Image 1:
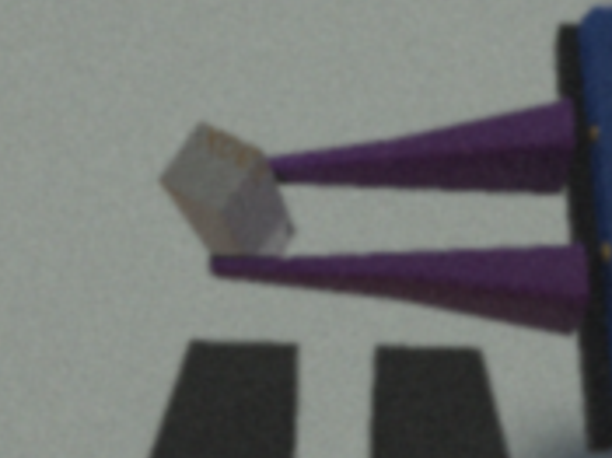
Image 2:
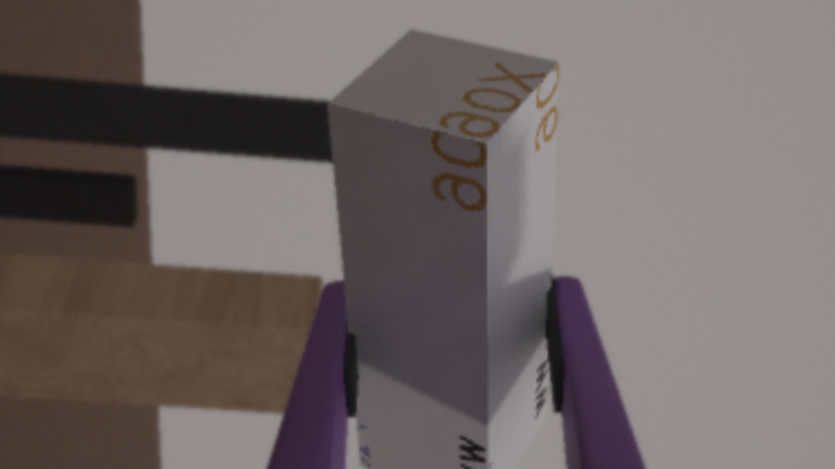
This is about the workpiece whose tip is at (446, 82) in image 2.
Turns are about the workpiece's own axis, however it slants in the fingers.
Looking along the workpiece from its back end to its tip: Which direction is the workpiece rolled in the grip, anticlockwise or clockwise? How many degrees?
Anticlockwise, 27°

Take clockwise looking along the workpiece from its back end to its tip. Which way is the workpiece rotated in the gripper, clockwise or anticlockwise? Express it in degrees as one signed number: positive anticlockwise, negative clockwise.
27

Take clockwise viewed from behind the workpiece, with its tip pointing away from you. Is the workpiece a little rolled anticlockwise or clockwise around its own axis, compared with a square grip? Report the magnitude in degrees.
Anticlockwise, 27°
